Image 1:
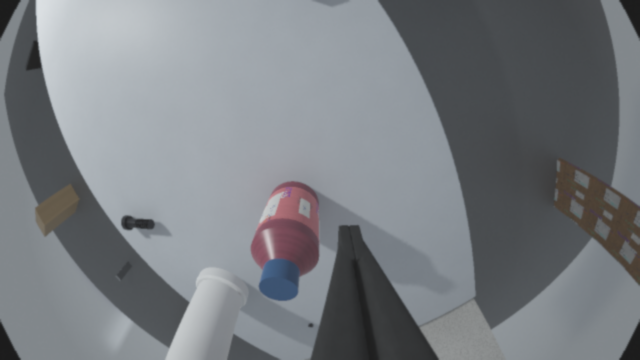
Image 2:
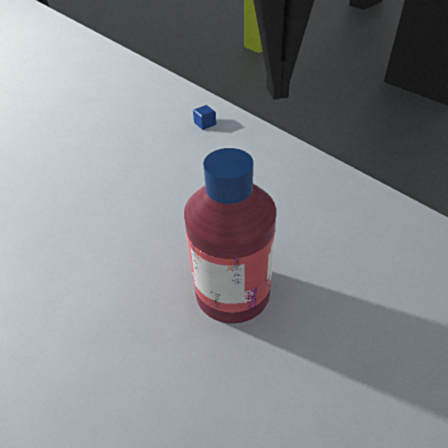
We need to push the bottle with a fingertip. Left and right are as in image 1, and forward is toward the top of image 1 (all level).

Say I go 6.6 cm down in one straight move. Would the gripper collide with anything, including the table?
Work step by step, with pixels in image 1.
Path of the gripper's tip: [347, 238] to [337, 183]
Height above the table: 13.1 cm to 6.4 cm
Nothing is in the way.
Answer: No
